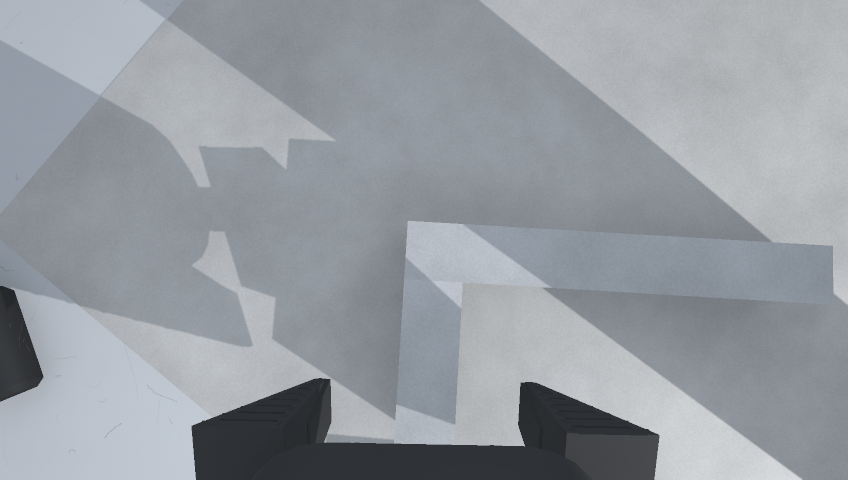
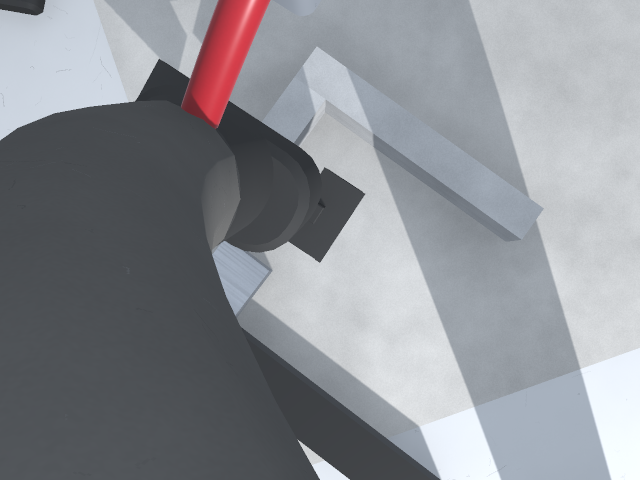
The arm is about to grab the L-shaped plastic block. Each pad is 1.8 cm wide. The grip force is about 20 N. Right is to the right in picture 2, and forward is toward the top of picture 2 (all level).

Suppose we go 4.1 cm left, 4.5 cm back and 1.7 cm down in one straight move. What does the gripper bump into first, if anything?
The hammer
